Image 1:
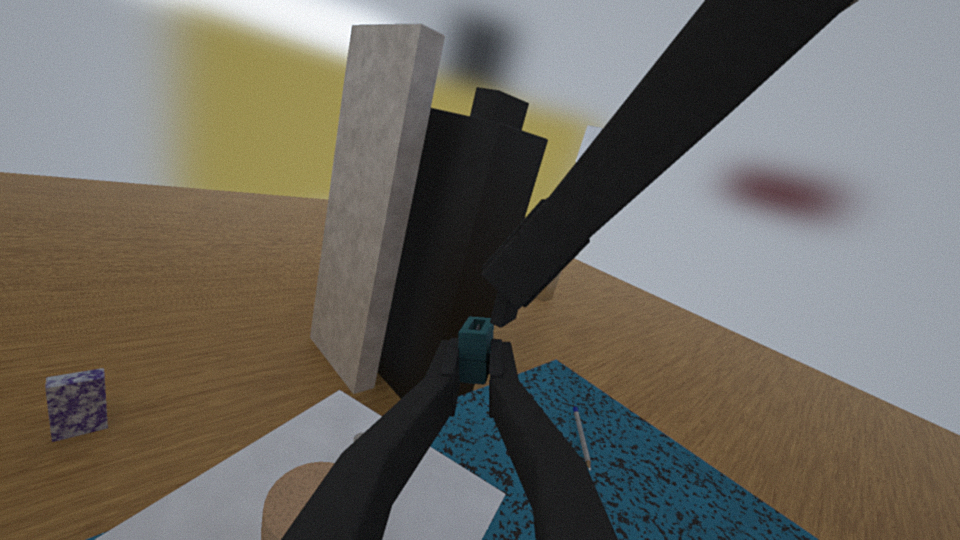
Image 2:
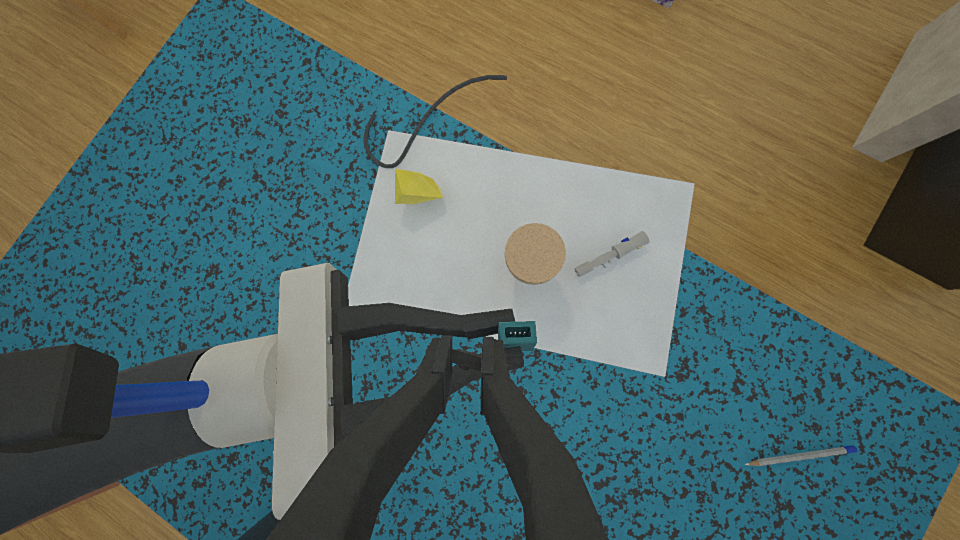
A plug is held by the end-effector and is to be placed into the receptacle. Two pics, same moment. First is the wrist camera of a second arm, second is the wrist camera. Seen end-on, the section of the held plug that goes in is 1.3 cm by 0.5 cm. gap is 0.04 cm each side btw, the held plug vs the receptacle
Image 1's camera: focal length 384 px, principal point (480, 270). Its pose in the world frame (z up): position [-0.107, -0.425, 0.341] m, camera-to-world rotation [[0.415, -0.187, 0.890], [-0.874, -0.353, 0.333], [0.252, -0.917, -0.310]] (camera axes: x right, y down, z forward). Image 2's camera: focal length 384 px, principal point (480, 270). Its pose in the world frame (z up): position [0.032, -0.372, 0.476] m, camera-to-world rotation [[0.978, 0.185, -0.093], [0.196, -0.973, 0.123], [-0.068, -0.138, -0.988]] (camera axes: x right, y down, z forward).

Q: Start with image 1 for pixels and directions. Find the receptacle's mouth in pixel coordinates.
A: (477, 324)
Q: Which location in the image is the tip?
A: (503, 321)
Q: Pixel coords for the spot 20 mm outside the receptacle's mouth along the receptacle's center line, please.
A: (477, 280)
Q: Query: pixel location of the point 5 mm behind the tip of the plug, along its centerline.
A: (506, 308)
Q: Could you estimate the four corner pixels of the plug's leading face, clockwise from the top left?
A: (489, 323), (504, 314), (516, 319), (501, 328)
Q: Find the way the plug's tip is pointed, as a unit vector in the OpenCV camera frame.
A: [-0.22, 0.94, 0.27]
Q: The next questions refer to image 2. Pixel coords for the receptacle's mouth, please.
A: (517, 332)
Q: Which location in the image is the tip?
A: (469, 357)
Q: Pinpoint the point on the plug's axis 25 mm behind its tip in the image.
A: (465, 359)
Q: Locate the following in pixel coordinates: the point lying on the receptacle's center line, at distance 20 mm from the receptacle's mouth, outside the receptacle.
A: (521, 322)
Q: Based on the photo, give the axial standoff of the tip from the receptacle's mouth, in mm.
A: 11.9 mm
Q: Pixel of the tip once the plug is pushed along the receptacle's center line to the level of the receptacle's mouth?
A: (470, 361)
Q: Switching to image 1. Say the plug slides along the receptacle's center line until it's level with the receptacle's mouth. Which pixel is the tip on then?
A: (502, 351)
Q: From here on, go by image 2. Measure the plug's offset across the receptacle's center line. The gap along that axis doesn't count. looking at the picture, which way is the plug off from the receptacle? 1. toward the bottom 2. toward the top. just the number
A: 1
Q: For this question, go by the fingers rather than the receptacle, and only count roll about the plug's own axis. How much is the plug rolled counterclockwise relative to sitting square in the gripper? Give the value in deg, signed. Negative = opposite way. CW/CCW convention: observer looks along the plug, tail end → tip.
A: -14
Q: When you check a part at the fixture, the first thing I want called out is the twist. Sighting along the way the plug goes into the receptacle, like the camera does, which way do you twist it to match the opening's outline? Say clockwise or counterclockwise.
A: counterclockwise
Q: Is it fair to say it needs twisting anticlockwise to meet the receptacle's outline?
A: Yes
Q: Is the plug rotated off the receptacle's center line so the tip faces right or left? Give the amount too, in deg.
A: right, 1 degree
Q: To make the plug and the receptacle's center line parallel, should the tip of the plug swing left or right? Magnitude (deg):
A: left, 1 degree
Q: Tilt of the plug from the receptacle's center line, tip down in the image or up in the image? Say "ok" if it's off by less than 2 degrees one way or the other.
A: up
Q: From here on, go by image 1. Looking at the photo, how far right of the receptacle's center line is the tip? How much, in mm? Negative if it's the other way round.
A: 10.3
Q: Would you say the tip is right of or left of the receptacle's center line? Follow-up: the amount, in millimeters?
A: right, 10.3 mm
